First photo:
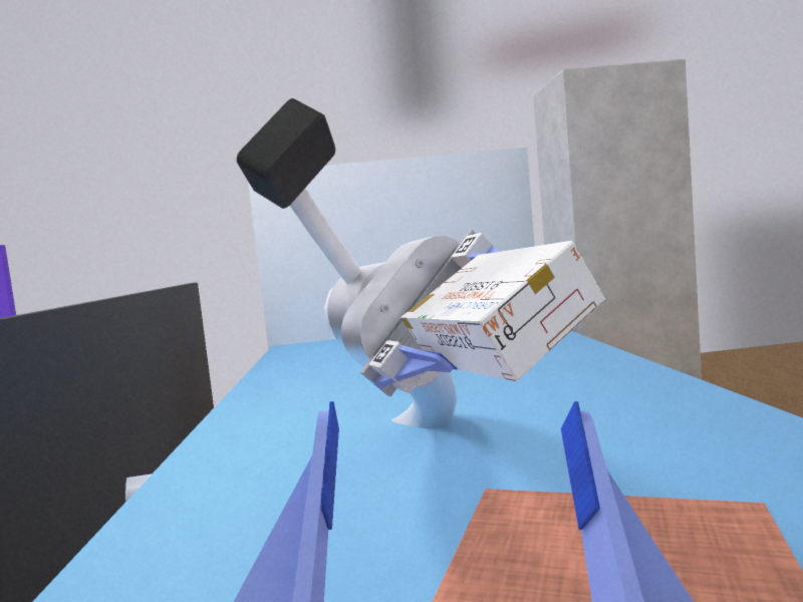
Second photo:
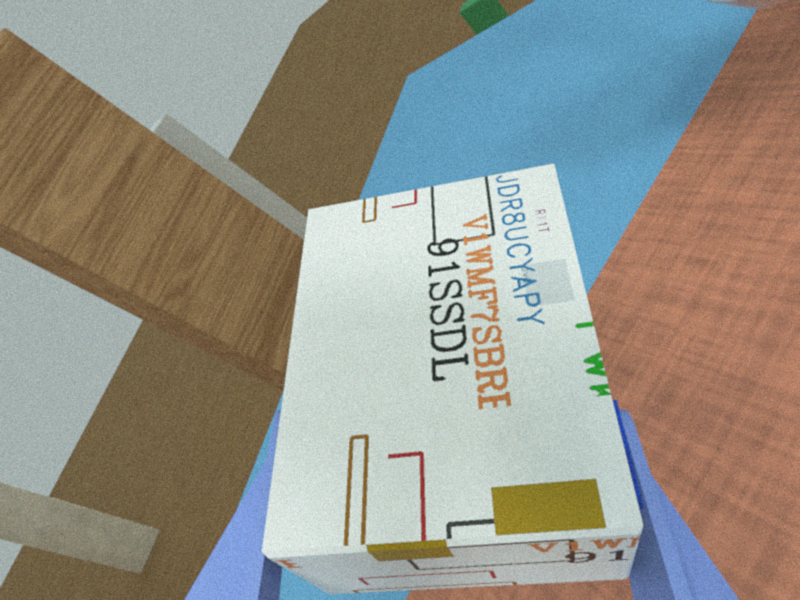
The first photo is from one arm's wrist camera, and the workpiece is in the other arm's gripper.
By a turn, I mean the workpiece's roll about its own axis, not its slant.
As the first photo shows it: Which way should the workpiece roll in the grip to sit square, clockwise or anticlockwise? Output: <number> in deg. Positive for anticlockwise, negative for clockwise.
14

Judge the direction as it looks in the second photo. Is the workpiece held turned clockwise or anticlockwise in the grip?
Anticlockwise

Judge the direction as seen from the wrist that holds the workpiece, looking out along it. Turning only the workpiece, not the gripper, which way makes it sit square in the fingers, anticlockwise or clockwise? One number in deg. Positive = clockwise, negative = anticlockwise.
14

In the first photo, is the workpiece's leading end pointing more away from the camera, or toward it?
Toward

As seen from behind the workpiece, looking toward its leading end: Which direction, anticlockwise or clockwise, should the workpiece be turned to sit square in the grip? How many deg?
14° clockwise
